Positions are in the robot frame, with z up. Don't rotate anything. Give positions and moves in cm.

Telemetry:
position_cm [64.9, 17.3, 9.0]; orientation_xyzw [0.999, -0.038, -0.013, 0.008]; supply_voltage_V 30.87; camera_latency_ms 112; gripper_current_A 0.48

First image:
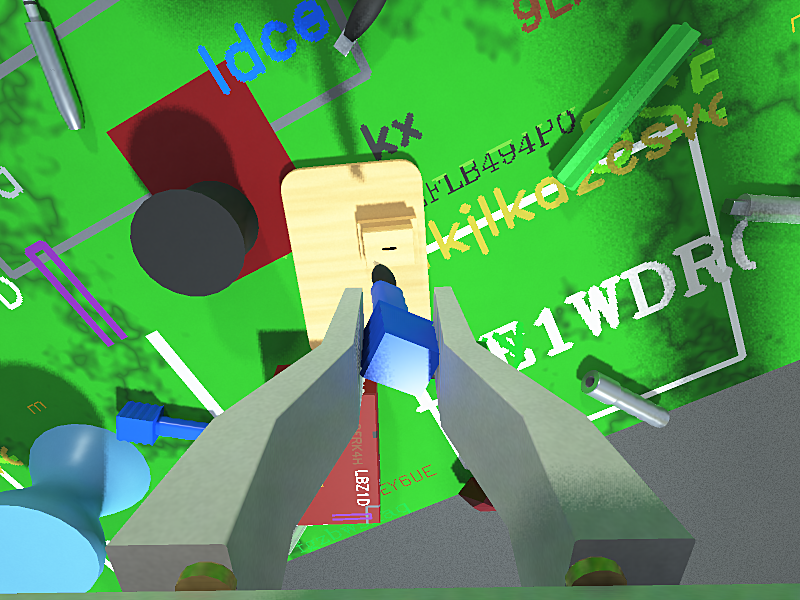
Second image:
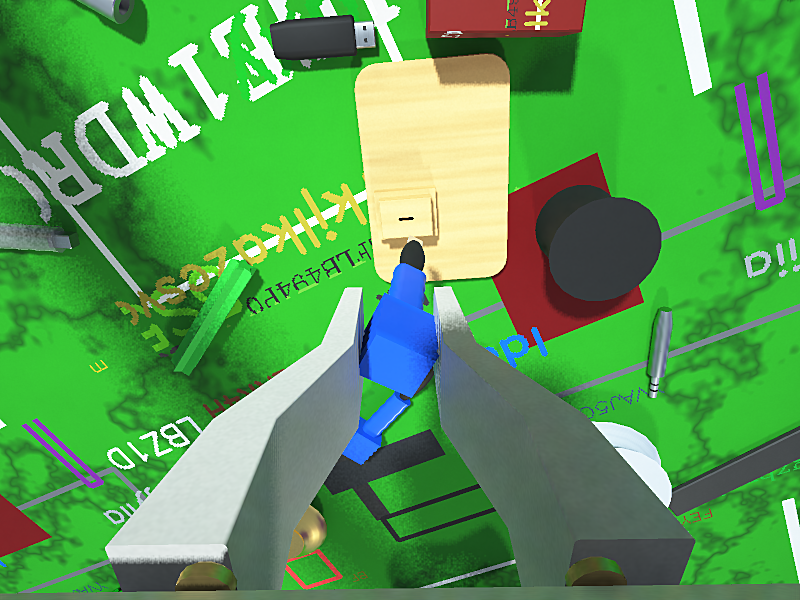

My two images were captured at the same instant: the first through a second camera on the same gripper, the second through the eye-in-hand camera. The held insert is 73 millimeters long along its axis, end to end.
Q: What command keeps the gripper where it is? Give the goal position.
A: [64.9, 17.3, 9.0]
